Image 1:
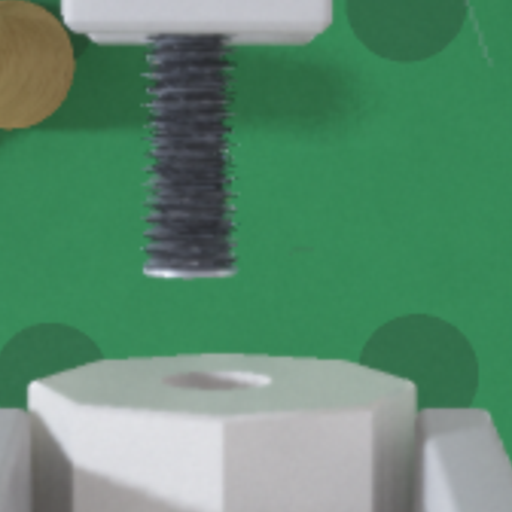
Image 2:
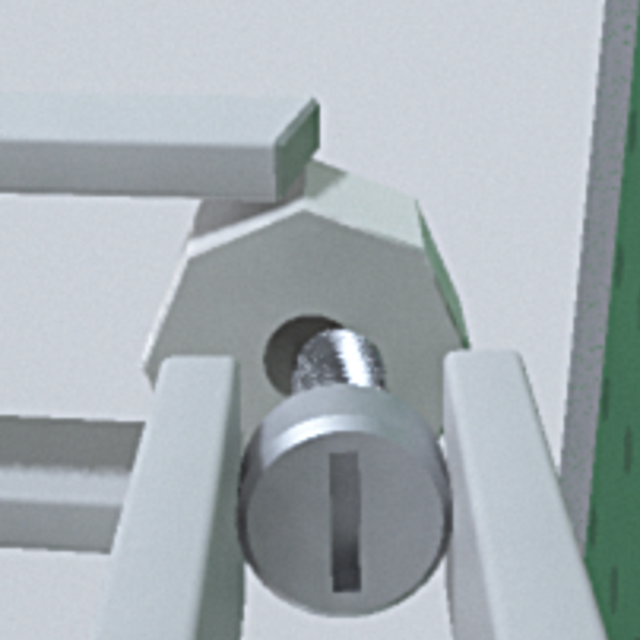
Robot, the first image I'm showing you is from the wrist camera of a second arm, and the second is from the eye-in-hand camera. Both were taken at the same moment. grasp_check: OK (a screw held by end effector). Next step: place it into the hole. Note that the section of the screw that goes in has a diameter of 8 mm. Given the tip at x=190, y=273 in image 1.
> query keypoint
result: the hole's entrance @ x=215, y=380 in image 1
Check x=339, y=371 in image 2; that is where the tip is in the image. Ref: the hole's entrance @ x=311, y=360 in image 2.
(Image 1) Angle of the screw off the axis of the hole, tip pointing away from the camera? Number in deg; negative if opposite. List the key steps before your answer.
If it were straight, the screw would be seen about 84° from end-on
It's seen about 85° from end-on
Its back end leans 85 - 84 = 1° further from the camera, so its tip points nearer to the camera
Final answer: -1
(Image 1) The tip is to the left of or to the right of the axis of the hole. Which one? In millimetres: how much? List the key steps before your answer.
Tip at x=190, y=273, hole at x=215, y=380
Gap along the axis ≈ 8.1 mm
Pushed straight in, it lands at x=190, y=375
Its miss has a component of 24.6 px to the left
Scale that way ≈ 12.61 px/mm
Offset = 24.6 / 12.61 = 2.0 mm
Final answer: left, 2.0 mm
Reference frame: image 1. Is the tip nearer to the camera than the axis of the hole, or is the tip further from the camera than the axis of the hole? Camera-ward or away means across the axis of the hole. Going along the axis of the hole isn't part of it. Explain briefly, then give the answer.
Image 1: tip at x=190, y=273, hole at x=215, y=380
Image 2: tip at x=339, y=371, hole at x=311, y=360
Let g be the gap along the axis, d the offset away from image 1's camera, and s the offset to the right in image 1
s ≈ -1.9 mm
In image 1 it looks 8.4 mm out along the axis: 0.99 g + 0.16 d = 8.4
In image 2 it looks 2.4 mm across the axis (right is positive): 1.0 d + 0.06 s = 2.4
Solving: g = 8.1 mm, d = 2.5 mm
Final answer: further
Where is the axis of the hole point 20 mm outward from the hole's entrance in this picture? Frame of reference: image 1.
x=215, y=125
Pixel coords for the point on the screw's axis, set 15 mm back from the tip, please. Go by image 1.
x=190, y=86
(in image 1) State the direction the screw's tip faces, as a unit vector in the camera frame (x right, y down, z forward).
[0.00, 1.00, 0.02]
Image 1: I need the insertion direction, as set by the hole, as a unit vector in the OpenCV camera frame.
[0.00, 1.00, 0.03]
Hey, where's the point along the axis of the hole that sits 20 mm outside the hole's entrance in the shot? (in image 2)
x=308, y=451
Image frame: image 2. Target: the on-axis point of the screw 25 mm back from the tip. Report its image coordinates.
x=344, y=499
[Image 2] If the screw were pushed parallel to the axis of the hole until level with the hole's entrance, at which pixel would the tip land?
x=338, y=338
